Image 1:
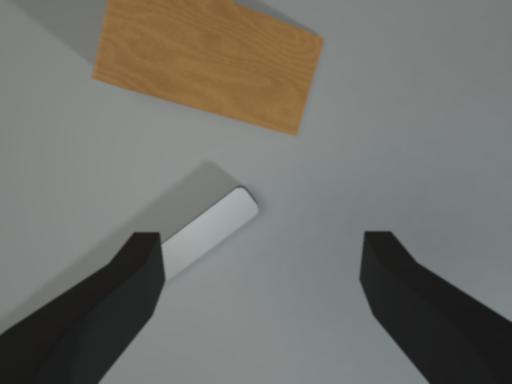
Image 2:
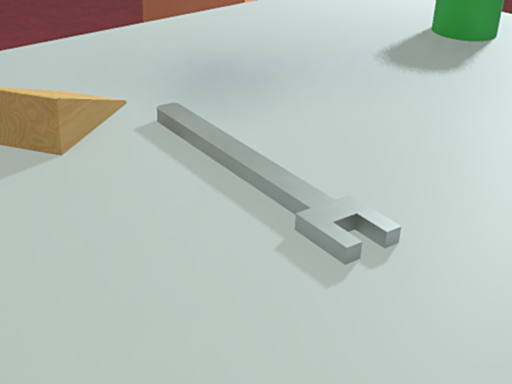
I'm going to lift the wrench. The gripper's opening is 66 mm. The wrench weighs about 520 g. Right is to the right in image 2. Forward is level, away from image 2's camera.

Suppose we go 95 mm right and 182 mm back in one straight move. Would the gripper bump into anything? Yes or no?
No
